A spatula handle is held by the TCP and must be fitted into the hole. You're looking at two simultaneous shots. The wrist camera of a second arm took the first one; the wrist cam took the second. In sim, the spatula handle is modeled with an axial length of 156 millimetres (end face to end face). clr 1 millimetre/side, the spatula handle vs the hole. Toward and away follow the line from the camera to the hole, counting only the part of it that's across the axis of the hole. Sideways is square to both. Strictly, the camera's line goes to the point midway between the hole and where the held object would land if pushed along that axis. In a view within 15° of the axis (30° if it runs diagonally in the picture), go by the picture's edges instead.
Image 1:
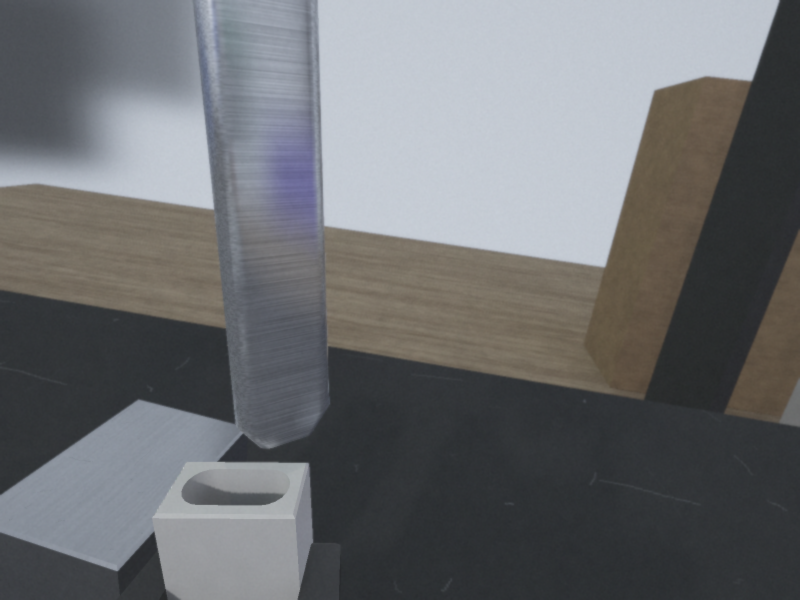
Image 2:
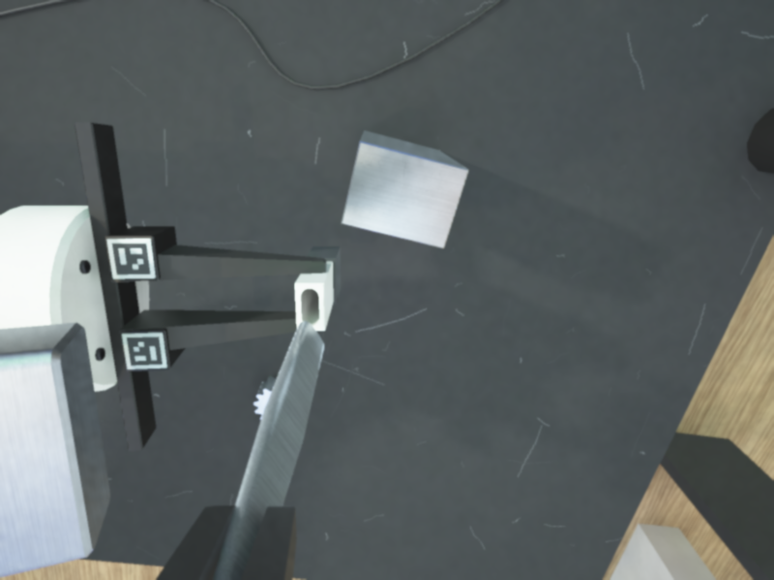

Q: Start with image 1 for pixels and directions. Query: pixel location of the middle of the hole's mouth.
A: (236, 486)
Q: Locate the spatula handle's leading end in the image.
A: (285, 436)
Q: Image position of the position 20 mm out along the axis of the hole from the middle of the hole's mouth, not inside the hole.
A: (222, 364)
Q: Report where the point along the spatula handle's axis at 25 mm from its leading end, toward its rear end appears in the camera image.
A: (275, 270)
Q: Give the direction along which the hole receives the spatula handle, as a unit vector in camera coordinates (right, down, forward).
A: [-0.02, 0.95, 0.32]
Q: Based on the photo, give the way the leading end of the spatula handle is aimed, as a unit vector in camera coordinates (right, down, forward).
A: [-0.02, 0.95, 0.31]
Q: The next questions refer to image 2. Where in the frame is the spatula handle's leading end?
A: (312, 332)
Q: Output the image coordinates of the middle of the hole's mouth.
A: (310, 307)
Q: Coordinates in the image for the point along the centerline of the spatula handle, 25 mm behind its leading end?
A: (303, 362)
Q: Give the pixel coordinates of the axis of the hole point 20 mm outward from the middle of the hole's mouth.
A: (301, 327)
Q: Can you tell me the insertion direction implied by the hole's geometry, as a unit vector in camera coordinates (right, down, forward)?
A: [-0.02, -0.27, 0.96]
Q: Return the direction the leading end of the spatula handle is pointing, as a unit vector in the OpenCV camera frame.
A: [-0.04, -0.27, 0.96]
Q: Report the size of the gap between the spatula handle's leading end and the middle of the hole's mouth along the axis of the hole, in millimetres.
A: 7 mm
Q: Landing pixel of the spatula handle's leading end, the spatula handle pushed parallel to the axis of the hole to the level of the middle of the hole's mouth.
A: (315, 325)
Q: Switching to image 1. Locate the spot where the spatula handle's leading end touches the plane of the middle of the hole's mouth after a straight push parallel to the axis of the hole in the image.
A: (288, 478)
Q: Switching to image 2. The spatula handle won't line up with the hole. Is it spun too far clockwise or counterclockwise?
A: It's spun 30.8° too far counterclockwise.
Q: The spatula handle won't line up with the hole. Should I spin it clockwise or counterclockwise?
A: Spin it 30.8° clockwise.
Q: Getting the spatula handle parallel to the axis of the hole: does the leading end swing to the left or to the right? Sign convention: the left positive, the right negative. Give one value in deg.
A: -0.8
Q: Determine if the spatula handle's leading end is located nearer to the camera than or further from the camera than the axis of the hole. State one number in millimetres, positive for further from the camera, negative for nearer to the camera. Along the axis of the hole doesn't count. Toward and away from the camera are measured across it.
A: 6
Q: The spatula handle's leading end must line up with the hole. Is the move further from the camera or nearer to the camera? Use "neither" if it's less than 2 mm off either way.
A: nearer
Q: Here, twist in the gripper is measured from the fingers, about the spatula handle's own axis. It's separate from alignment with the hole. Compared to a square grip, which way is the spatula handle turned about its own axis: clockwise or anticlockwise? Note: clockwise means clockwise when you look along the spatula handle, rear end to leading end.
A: anticlockwise
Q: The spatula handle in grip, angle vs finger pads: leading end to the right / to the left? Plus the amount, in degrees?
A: left, 1.3 deg
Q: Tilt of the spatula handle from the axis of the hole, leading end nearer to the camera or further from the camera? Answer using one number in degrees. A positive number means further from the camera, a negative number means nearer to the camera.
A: 0.4
